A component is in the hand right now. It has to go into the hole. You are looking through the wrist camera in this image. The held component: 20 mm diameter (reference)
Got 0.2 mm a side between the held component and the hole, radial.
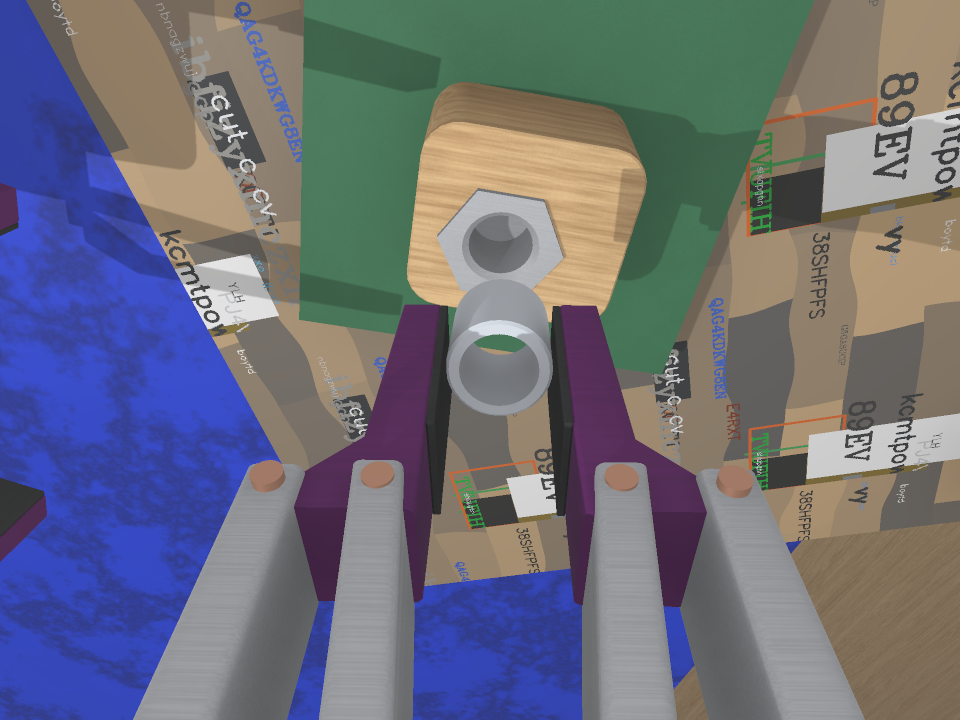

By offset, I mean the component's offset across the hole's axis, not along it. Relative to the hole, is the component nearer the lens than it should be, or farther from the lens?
Nearer
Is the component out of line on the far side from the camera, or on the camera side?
On the camera side, 20 mm.
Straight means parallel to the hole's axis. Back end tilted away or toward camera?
toward
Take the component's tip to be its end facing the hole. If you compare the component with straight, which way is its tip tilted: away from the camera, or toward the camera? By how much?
Away from the camera, 10 degrees
